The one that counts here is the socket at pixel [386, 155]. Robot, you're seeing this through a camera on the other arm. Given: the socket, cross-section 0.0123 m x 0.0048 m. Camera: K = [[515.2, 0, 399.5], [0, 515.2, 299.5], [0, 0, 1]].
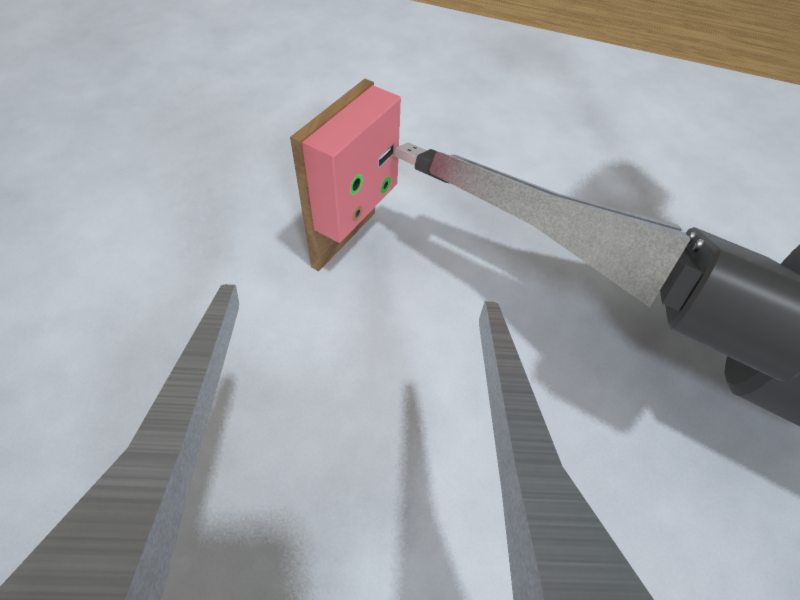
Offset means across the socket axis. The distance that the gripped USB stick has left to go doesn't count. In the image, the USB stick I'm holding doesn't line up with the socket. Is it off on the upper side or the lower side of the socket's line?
upper
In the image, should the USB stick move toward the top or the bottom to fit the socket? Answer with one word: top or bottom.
bottom
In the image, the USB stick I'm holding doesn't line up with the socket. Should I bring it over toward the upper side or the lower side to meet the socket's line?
lower
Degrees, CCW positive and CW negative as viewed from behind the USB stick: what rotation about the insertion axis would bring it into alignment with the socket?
19°
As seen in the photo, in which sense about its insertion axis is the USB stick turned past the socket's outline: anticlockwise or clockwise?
clockwise
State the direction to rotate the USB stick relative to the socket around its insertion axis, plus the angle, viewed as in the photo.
counterclockwise, 19°
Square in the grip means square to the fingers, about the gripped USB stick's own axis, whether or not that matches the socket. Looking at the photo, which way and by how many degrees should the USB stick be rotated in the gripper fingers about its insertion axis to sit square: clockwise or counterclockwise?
clockwise, 17°
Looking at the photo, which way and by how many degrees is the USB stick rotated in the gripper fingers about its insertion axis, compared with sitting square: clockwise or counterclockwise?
counterclockwise, 17°
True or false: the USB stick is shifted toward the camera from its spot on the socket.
False
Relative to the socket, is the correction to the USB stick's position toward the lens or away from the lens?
Toward the lens
